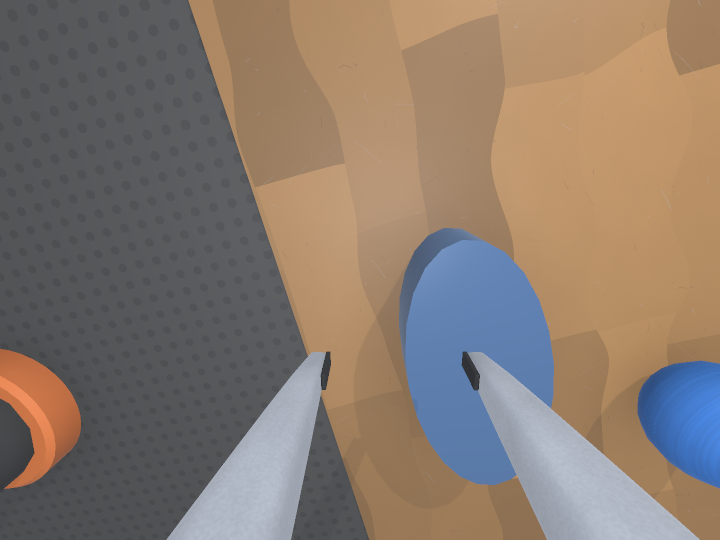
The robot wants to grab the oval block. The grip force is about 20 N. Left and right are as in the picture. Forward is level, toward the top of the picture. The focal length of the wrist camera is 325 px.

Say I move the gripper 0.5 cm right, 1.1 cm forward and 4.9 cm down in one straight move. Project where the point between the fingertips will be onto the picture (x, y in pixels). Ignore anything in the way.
(398, 289)

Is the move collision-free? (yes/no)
no

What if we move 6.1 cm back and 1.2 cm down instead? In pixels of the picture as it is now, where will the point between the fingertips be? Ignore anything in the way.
(390, 458)

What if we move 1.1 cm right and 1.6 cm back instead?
(421, 394)

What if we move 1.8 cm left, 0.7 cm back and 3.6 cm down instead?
(355, 331)

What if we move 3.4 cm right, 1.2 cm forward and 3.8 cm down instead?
(459, 296)

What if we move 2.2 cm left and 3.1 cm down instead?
(346, 323)

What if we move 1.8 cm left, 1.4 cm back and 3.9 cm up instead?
(343, 472)

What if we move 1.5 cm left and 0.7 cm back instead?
(357, 372)

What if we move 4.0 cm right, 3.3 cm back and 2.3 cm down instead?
(472, 394)
